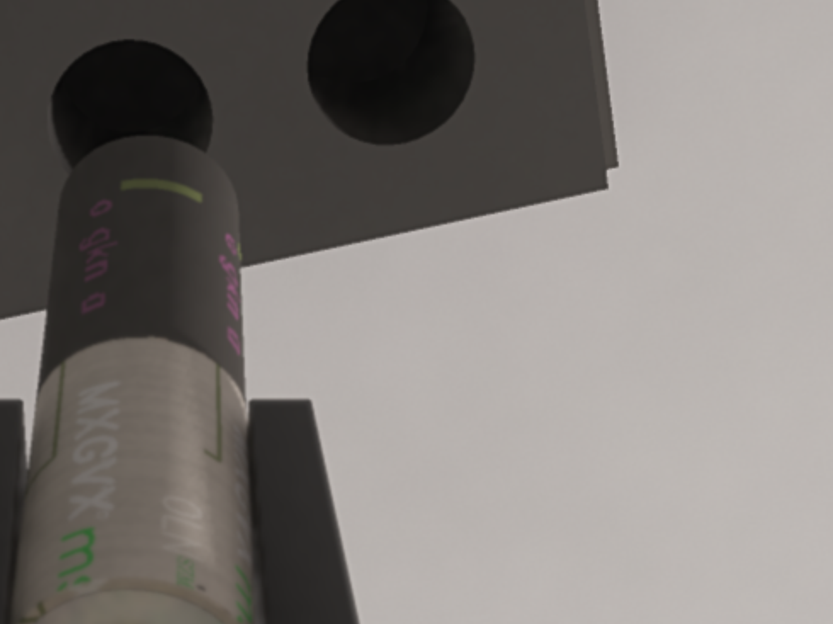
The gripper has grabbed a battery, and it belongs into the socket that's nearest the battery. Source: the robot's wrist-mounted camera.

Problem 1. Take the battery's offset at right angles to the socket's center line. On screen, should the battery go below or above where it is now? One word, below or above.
above
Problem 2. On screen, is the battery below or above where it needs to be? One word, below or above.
below
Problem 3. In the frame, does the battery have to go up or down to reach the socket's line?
It has to go up in the frame.
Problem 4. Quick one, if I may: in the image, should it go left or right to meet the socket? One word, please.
left
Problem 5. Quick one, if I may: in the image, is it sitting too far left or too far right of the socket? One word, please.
right
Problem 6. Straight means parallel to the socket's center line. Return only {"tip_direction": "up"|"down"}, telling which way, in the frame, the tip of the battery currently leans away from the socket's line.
{"tip_direction": "up"}
